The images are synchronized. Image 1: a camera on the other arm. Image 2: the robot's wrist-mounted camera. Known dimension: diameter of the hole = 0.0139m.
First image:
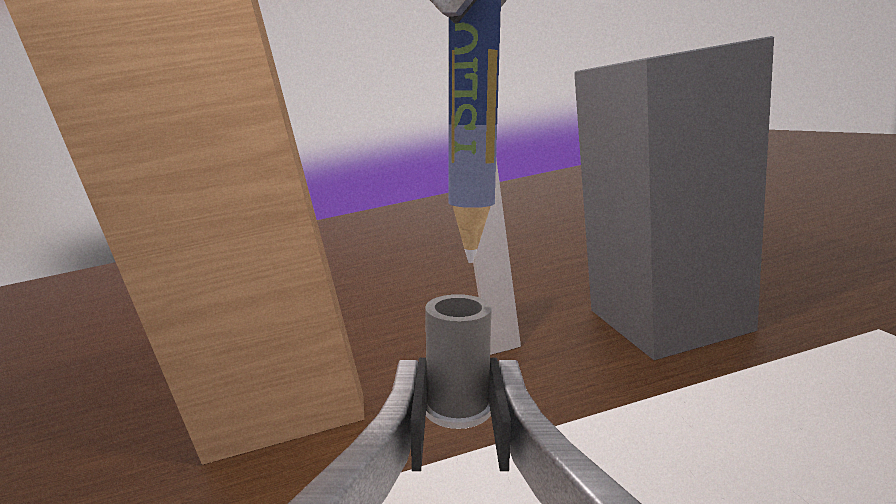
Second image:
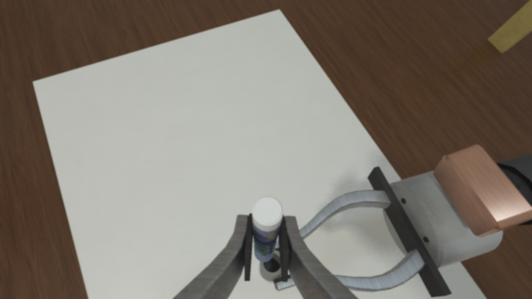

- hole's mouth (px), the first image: (458, 306)
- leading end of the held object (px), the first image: (470, 262)
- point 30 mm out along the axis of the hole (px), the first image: (459, 205)
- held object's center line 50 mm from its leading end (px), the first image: (473, 83)
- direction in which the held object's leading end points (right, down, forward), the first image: [0.00, 0.95, 0.30]
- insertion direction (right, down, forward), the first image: [0.00, 0.96, 0.29]
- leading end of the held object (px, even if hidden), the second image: (263, 257)
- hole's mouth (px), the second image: (272, 262)
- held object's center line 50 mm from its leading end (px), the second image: (265, 239)
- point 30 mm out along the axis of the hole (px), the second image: (274, 254)
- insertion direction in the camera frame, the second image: [-0.02, 0.53, 0.85]
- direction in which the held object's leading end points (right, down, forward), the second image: [-0.03, 0.53, 0.84]
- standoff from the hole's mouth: 11.7 mm
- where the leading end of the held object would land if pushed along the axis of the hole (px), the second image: (263, 260)
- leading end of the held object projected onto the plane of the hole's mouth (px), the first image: (470, 298)
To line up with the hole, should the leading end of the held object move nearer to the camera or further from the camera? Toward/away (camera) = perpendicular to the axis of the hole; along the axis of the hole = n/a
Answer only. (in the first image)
nearer
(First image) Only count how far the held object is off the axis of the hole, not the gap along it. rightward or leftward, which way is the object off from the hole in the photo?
rightward
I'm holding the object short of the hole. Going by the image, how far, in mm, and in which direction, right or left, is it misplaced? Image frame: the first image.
3.4 mm, right
